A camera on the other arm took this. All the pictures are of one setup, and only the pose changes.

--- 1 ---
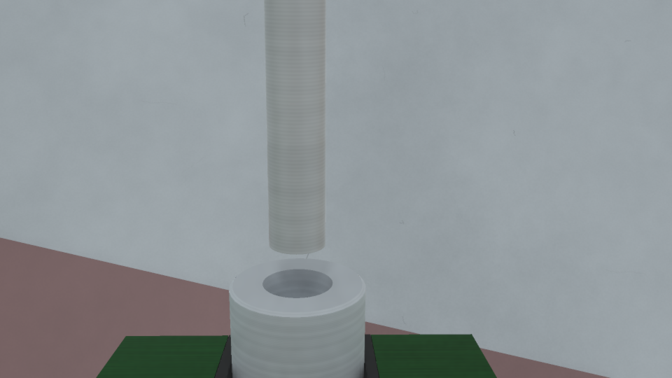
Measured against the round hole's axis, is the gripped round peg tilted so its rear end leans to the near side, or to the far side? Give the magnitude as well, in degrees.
0°
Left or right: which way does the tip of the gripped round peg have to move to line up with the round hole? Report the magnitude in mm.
0.0 mm
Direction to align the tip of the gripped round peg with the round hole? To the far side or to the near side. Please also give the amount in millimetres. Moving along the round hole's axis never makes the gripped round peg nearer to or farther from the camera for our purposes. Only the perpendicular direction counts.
0.0 mm

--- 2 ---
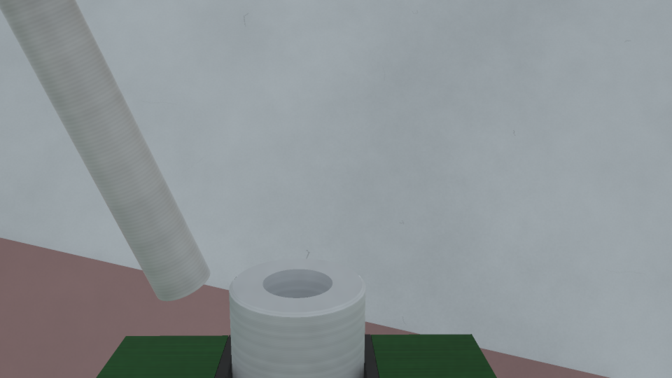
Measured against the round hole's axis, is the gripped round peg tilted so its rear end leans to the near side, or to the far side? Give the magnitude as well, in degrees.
near side, 6°
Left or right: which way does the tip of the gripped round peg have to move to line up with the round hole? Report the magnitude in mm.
right, 12.4 mm
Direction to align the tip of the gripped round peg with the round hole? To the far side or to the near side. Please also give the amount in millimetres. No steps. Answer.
far side, 1.3 mm

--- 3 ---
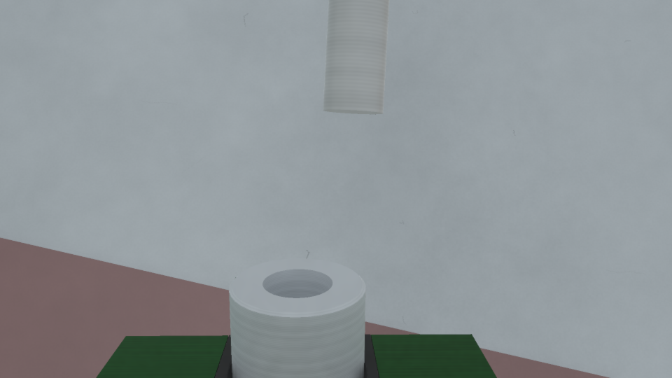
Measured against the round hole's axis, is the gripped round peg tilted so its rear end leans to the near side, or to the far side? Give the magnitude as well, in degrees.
far side, 14°
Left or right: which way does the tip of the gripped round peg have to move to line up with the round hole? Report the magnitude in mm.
left, 5.9 mm
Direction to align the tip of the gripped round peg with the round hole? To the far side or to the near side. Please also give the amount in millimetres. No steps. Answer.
far side, 1.0 mm

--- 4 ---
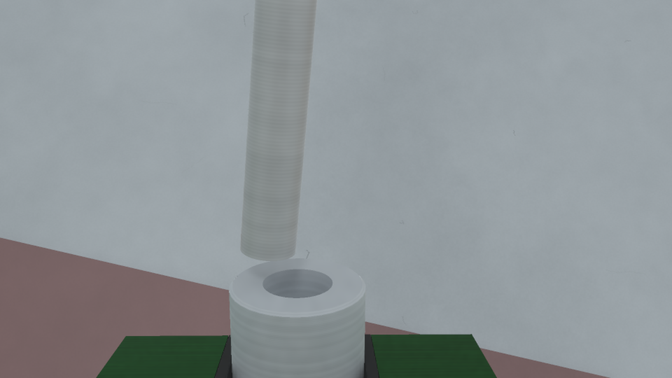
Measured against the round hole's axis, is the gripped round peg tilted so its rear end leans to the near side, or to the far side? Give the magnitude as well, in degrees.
near side, 2°
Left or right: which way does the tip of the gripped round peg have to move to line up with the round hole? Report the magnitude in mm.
right, 3.3 mm
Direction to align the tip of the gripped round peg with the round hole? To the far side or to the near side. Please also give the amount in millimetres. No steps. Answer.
near side, 1.2 mm

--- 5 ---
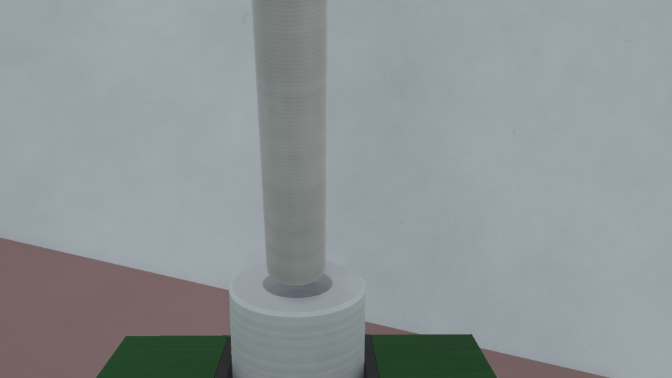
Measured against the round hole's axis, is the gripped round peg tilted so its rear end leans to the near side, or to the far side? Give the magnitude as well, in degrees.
near side, 19°
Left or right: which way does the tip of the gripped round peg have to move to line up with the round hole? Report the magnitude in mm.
right, 0.1 mm
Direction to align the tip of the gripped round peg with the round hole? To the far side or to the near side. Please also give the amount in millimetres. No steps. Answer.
far side, 5.0 mm

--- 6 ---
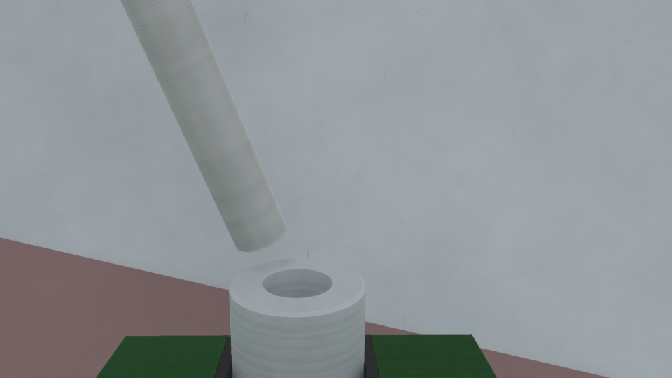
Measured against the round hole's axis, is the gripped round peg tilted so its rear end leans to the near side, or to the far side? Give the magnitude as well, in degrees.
near side, 10°
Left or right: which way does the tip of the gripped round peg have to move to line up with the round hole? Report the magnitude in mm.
right, 4.0 mm
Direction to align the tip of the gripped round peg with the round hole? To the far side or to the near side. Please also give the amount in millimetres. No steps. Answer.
near side, 2.6 mm

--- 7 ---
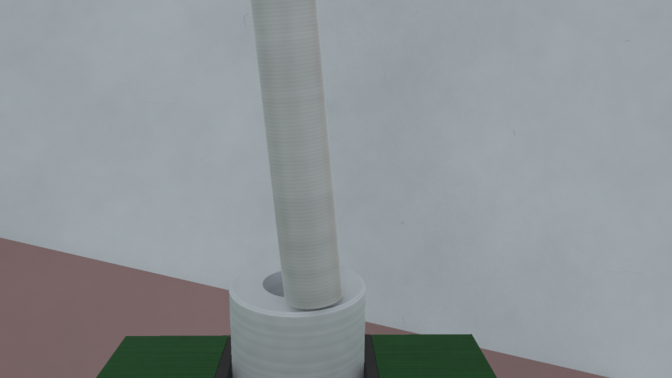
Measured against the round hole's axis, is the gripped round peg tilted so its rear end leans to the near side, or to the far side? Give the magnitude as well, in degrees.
far side, 1°
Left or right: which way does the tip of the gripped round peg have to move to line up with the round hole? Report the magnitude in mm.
left, 1.7 mm
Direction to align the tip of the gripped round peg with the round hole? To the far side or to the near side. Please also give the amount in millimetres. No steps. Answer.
far side, 4.5 mm

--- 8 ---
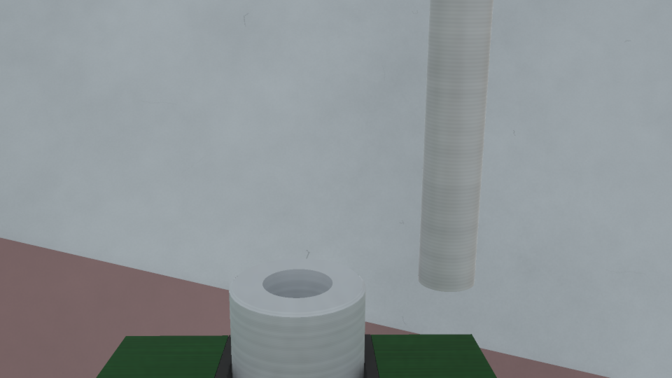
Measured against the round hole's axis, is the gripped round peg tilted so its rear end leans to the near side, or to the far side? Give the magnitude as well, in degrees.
0°
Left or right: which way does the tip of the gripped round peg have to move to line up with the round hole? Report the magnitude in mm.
left, 16.5 mm
